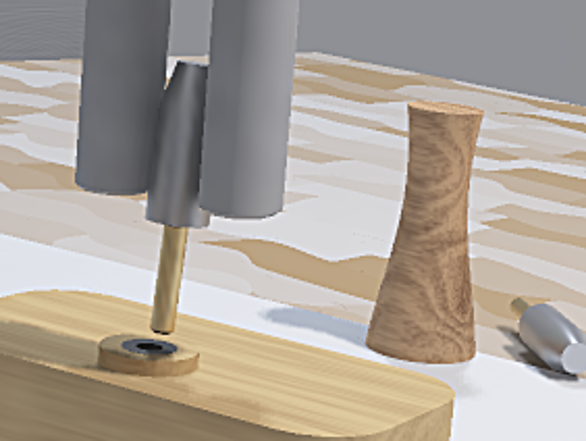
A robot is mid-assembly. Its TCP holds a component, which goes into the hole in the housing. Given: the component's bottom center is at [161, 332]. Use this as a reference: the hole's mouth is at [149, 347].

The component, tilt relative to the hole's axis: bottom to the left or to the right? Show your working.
Bottom at [161, 332]
30 mm back along its center line: [187, 147]
If it were straight, that would be at [177, 148]
The difference has a component of 9.1 px to the right
At about 6.33 px/mm, that's 9.1 / 6.33 = 1.4 mm
Its tail end leans asin(1.4 / 30) = 3° that way, so its bottom points to the left
Final answer: Left

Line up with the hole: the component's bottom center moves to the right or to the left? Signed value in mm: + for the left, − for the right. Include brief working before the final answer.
Bottom at [161, 332], hole at [149, 347]
Gap along the axis ≈ 2.8 mm
Pushed straight in, it lands at [160, 349]
Its miss has a component of 10.8 px to the right
Scale that way ≈ 6.26 px/mm
Offset = 10.8 / 6.26 = 1.7 mm
Final answer: 1.7

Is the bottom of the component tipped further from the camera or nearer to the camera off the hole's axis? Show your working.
Bottom at [161, 332]
30 mm back along its center line: [187, 147]
If it were straight, that would be at [177, 148]
The difference has a component of 2.1 px further from the camera
At about 1.06 px/mm, that's 2.1 / 1.06 = 2.0 mm
Its tail end leans asin(2.0 / 30) = 4° that way, so its bottom points nearer to the camera
Final answer: Nearer

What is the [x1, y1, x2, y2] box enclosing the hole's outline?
[135, 343, 163, 350]

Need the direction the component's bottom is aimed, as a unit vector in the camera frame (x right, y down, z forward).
[-0.14, 0.99, 0.07]

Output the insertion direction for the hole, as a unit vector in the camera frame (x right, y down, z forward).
[-0.10, 0.99, 0.13]

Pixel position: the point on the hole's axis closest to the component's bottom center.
[150, 330]

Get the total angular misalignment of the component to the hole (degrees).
5°
